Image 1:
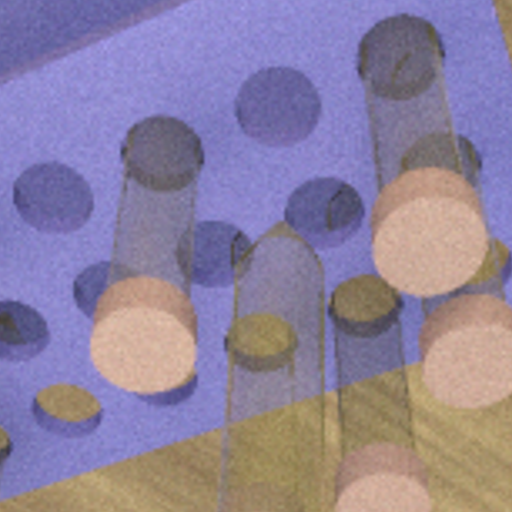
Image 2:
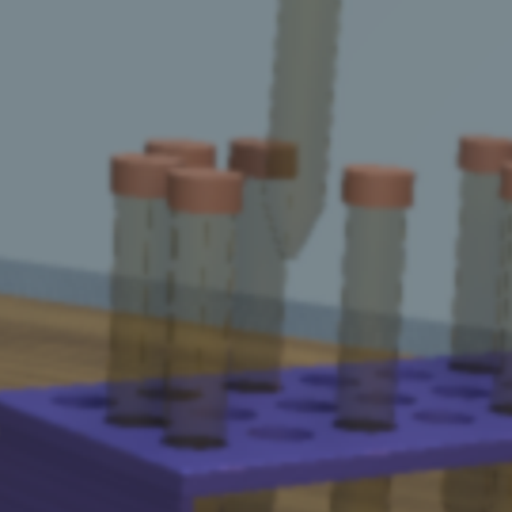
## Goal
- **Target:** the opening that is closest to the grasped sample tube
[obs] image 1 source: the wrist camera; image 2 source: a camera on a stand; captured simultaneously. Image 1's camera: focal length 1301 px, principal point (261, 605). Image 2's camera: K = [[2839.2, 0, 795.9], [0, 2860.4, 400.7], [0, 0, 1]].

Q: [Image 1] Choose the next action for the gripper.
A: It's lined up and straight, so guide it straight in.
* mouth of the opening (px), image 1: (278, 108)
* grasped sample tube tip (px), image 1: (281, 230)
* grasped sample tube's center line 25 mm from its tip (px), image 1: (277, 337)
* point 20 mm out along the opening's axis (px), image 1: (279, 171)
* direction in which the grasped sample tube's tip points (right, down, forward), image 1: [0.03, -0.75, 0.66]
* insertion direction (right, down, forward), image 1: [0.00, -0.74, 0.67]
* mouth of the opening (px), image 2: (281, 433)
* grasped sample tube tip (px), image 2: (289, 257)
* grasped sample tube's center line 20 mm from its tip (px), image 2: (297, 158)
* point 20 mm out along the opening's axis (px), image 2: (286, 337)
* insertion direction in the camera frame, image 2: [-0.09, 0.98, 0.19]
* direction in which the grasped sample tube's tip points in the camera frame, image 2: [-0.11, 0.98, 0.16]
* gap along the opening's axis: 37 mm
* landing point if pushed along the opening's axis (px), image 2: (280, 433)
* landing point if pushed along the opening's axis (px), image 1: (279, 107)
